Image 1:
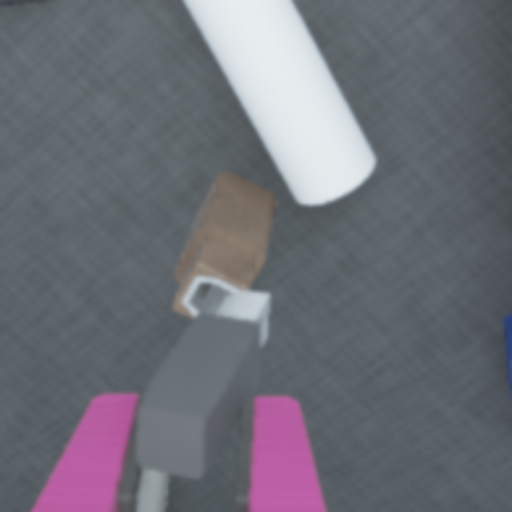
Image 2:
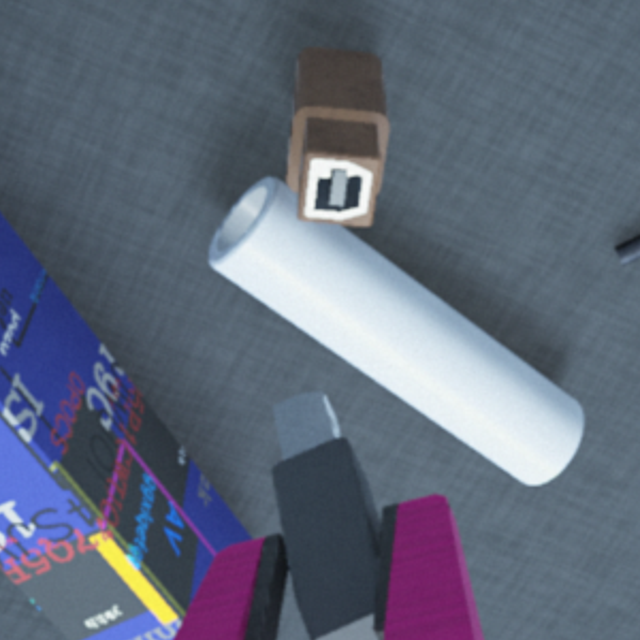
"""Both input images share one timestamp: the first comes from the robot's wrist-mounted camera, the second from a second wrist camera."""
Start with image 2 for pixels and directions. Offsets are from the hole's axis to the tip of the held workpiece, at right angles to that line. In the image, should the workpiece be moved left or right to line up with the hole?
Right
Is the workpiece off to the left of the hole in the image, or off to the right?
It's off to the left.
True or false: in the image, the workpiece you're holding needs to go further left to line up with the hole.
False
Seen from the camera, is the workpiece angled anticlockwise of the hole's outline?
Yes
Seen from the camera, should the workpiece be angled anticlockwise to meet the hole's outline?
No
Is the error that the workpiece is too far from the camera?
Yes
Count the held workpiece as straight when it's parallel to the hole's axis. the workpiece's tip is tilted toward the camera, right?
yes
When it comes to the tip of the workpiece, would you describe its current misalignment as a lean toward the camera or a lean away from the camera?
Toward
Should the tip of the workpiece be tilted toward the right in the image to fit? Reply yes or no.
yes
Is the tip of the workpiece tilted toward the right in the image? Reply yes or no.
no
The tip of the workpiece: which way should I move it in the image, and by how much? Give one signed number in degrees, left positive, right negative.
-10°
